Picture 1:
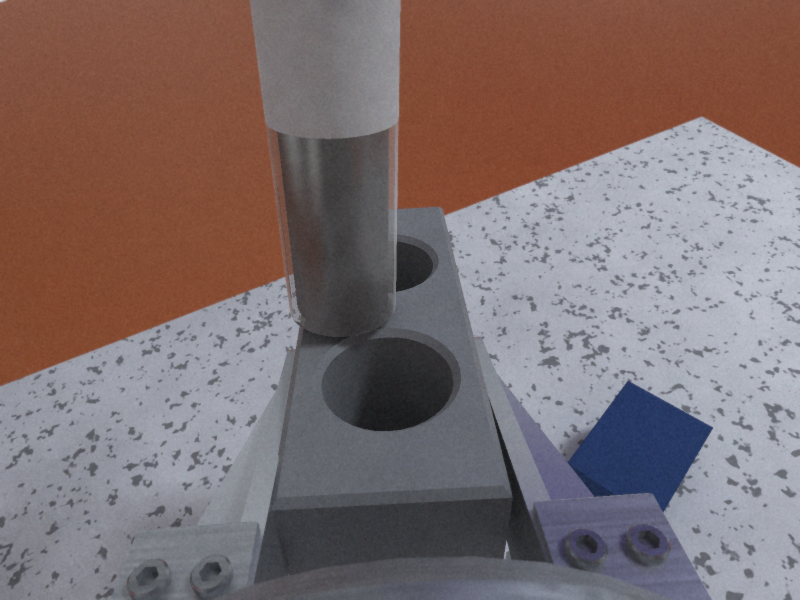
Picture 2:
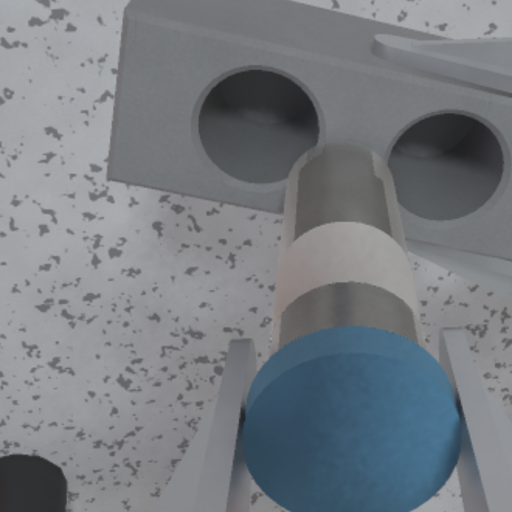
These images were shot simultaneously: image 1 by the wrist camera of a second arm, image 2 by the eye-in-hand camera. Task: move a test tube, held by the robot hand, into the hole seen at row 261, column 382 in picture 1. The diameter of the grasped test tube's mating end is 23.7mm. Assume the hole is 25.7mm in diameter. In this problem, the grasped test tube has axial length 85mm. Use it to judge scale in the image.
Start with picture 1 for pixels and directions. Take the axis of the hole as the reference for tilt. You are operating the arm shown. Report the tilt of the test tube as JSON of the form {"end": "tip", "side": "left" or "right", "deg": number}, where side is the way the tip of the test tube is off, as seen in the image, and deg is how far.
{"end": "tip", "side": "left", "deg": 3}
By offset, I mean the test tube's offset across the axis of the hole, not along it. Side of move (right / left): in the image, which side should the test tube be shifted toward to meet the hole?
Right
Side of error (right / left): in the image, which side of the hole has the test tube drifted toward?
Left
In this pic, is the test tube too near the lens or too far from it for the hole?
Too near
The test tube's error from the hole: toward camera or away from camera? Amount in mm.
Toward camera, 19 mm.
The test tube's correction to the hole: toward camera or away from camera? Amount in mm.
Away from camera, 19 mm.
